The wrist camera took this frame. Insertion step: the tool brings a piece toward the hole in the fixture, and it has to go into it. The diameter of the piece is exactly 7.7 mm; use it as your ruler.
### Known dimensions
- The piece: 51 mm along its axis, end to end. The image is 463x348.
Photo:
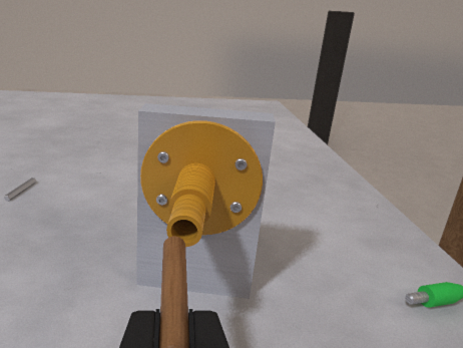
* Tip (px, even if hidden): (174, 244)
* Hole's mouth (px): (184, 231)
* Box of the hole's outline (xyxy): [171, 219, 197, 243]
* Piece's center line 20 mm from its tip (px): (174, 280)
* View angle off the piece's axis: 32.8 degrees
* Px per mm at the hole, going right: 2.8
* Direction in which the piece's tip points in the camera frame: [0.00, -0.44, 0.90]
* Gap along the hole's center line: 4.5 mm
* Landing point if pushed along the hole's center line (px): (176, 238)
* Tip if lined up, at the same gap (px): (182, 237)
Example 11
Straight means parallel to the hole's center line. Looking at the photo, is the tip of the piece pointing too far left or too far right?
It's pointing too far left.
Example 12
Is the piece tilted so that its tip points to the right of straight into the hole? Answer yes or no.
no
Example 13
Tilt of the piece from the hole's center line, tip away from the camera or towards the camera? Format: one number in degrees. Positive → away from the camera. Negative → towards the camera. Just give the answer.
0.0
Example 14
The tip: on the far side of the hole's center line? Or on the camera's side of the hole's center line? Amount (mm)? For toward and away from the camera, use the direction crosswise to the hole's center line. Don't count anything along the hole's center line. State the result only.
3.6 mm to the far side
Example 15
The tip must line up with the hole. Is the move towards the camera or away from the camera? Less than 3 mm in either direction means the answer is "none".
Towards
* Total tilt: 8.2 degrees
